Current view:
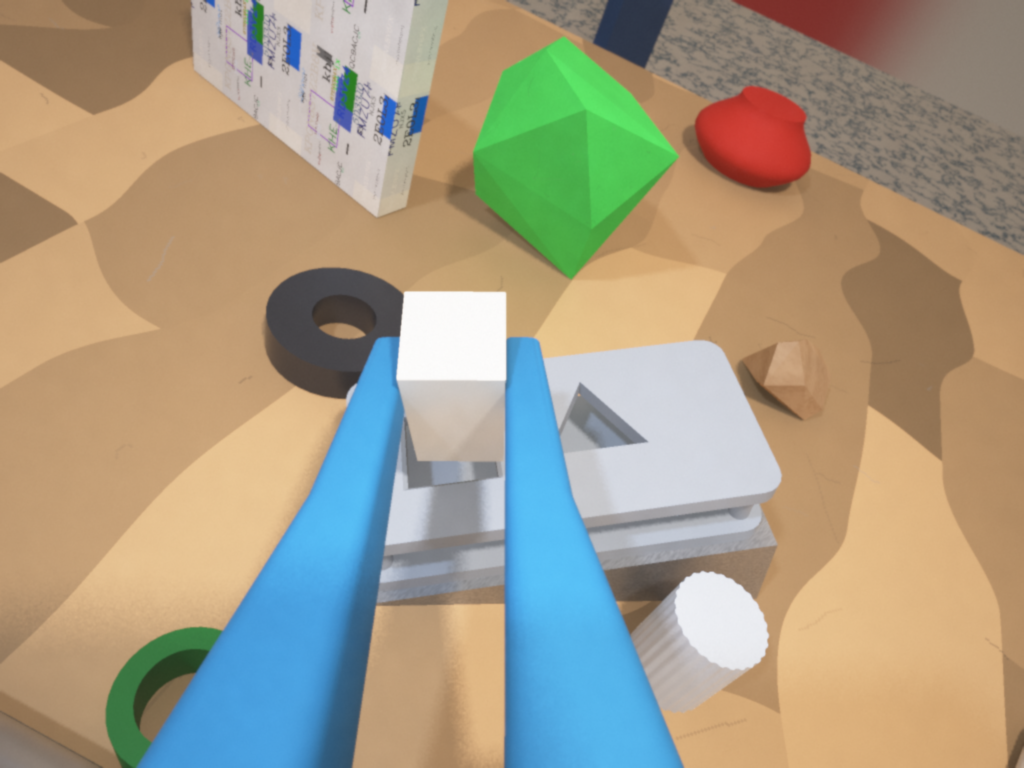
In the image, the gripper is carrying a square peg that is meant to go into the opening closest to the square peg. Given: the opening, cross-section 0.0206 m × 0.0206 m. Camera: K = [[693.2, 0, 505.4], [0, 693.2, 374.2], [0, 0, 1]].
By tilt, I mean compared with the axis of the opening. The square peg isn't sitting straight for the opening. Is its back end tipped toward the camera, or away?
Toward
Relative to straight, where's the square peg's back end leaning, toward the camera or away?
It's leaning toward the camera.
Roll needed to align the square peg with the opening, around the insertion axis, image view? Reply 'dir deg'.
ccw 8
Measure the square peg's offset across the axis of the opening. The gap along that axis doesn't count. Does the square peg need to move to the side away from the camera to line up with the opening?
Yes
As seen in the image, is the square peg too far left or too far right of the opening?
Too far right
